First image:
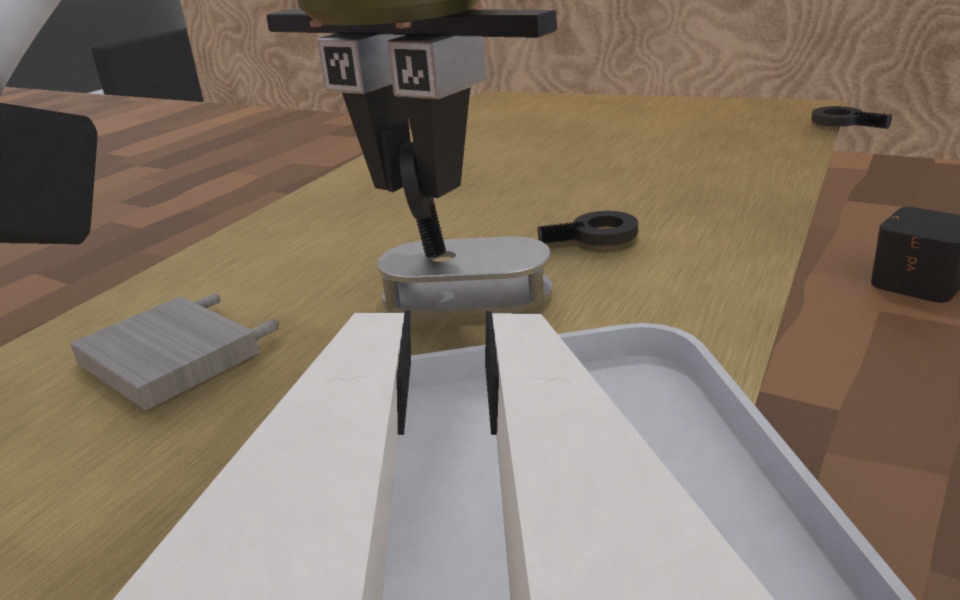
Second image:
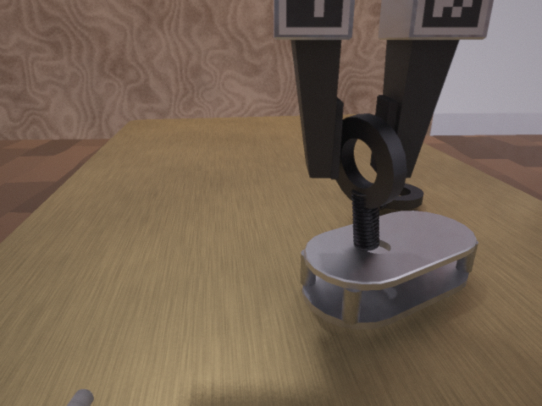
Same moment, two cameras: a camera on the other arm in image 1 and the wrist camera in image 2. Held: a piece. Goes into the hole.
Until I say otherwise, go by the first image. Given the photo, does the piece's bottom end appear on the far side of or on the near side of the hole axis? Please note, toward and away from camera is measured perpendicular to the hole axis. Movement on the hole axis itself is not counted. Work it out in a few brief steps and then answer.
The first image: leading end at (435, 253), hole at (442, 256)
The second image: leading end at (366, 244), hole at (375, 246)
Let g be the gap along the axis, d the offset away from the first image's camera, and s the offset to the right in the first image
s ≈ -2.4 mm
In the first image it looks 1.3 mm out along the axis: 0.92 g + 0.4 d = 1.3
In the second image it looks -2.8 mm across the axis (right is positive): -0.83 d + 0.56 s = -2.8
Solving: g = 0.7 mm, d = 1.8 mm
Final answer: Far side

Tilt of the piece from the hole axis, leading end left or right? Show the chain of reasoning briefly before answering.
Leading end at (435, 253)
30 mm back along its center line: (415, 172)
If it were straight, that would be at (426, 171)
The difference has a component of 11.1 px left
At about 2.97 px/mm, that's 11.1 / 2.97 = 3.7 mm
Its top leans asin(3.7 / 30) = 7° that way, so its leading end points right
Final answer: Right

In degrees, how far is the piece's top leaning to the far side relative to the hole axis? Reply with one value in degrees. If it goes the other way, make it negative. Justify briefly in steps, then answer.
Leading end at (435, 253)
30 mm back along its center line: (415, 172)
If it were straight, that would be at (426, 171)
The difference has a component of 1.0 px to the far side
At about 0.9 px/mm, that's 1.0 / 0.9 = 1.1 mm
Its top leans asin(1.1 / 30) = 2° that way, so its leading end points to the near side
Final answer: 2

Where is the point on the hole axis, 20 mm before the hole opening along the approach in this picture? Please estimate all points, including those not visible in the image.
(436, 202)

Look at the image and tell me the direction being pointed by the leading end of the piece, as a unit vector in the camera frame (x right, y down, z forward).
[0.21, 0.89, 0.41]

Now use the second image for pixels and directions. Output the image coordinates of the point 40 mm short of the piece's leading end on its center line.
(363, 115)

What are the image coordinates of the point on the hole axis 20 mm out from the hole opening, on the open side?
(382, 185)

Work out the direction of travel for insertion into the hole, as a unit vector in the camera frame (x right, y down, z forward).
[0.00, 0.92, 0.38]

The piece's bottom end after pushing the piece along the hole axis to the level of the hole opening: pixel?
(366, 246)

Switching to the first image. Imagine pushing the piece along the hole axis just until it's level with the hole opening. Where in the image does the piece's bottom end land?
(435, 255)
